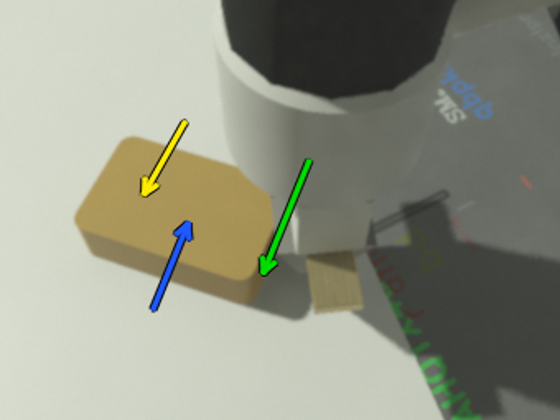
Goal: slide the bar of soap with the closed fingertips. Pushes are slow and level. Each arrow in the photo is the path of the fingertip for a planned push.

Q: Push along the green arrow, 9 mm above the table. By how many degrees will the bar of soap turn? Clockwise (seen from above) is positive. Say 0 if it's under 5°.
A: 40
